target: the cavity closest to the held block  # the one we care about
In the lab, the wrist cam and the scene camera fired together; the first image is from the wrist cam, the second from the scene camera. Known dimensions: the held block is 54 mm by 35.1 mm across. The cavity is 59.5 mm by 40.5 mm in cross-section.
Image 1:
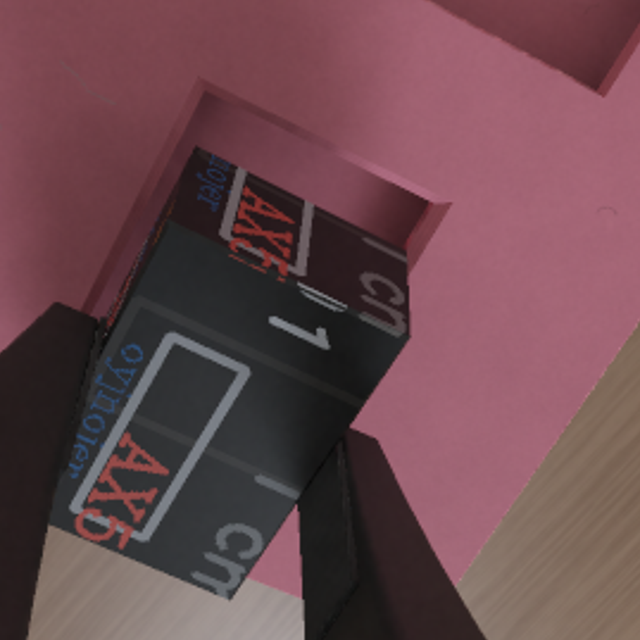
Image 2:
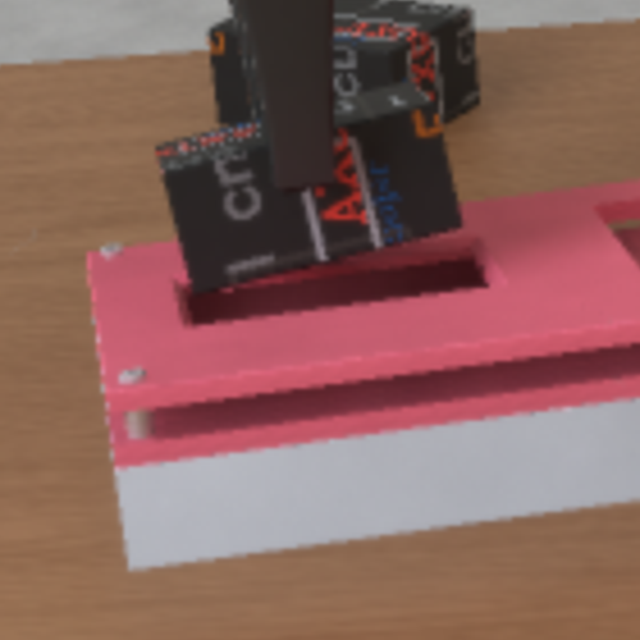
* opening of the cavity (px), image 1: (236, 307)
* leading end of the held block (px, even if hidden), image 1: (223, 333)
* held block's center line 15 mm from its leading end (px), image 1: (211, 388)
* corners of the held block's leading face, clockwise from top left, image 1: (198, 149), (401, 250), (245, 489), (61, 408)
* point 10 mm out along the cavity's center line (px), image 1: (235, 336)
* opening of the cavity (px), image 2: (335, 279)
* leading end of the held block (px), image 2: (321, 246)
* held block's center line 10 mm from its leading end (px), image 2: (309, 197)
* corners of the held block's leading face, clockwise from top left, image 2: (187, 264), (440, 200), (461, 228), (196, 295)
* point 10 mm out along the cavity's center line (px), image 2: (329, 229)
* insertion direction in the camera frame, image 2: [0.11, 0.93, 0.36]
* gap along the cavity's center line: 7 mm
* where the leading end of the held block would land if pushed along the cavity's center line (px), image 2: (325, 279)
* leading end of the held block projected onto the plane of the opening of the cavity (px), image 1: (225, 314)
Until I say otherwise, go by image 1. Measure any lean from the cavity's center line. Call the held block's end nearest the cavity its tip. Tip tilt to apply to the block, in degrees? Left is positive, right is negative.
+5°
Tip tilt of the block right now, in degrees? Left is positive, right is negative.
-5°
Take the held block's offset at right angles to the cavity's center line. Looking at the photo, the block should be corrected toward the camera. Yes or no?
Yes
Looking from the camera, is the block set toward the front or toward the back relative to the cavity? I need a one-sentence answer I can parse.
It is set toward the back.
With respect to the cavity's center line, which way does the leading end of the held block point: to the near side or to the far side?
near side
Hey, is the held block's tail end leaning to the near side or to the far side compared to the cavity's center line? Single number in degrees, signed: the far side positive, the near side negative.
+5
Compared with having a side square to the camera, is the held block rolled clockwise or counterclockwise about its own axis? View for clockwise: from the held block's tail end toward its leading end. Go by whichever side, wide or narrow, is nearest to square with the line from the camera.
clockwise
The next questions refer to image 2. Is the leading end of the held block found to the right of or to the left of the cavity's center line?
left
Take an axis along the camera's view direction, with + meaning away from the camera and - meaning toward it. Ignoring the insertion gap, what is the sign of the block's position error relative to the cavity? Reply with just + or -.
+
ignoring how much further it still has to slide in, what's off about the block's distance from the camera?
it's too far
